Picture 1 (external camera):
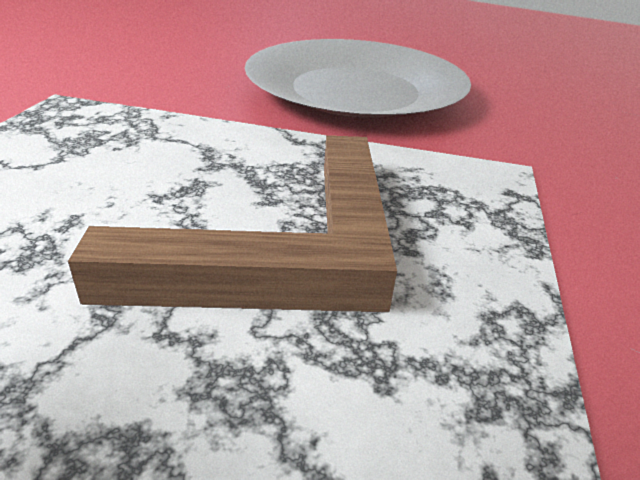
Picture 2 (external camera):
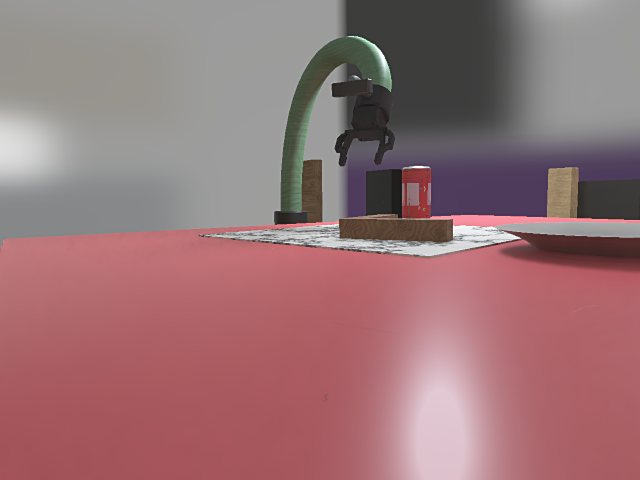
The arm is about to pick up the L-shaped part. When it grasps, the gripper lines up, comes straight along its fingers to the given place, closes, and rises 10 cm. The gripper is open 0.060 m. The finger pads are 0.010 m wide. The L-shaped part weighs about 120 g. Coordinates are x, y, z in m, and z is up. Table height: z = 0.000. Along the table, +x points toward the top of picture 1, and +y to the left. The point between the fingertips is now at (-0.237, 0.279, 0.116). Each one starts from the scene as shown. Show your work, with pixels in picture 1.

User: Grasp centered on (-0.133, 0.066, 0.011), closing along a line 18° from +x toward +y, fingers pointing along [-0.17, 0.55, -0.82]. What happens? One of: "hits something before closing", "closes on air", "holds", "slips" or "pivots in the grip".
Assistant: Open fingertips: (353, 229) and (396, 299)
Their height above the table: 0.011 m
Way in: a finger hits the L-shaped part at (380, 198).
Answer: hits something before closing

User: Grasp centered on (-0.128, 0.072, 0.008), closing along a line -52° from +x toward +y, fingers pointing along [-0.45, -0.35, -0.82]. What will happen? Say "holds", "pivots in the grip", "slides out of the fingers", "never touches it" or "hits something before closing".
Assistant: Open fingertips: (317, 280) and (401, 241)
Their height above the table: 0.008 m
Way in: a finger hits the L-shaped part at (291, 233).
Answer: hits something before closing

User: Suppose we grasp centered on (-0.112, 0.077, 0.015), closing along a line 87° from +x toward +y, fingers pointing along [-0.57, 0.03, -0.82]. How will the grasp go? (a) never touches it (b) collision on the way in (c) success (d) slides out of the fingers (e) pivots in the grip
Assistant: Open fingertips: (298, 228) and (406, 236)
Their height above the table: 0.015 m
Way in: clear.
The fingers overlap it by 0.018 m from their tips.
Width at the pads: 0.029 m
Once gripped, the pads press on it head-on.
Weight: about 120 g
Center of mass: (294, 233)
The pads can hold that.
Answer: c

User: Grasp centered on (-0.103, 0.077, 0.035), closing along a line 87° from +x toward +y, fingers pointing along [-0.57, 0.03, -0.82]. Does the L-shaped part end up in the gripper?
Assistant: Open fingertips: (298, 188) and (408, 197)
Their height above the table: 0.035 m
Way in: clear.
Between the pads: nothing. They close 0.006 m short of it.
Answer: No
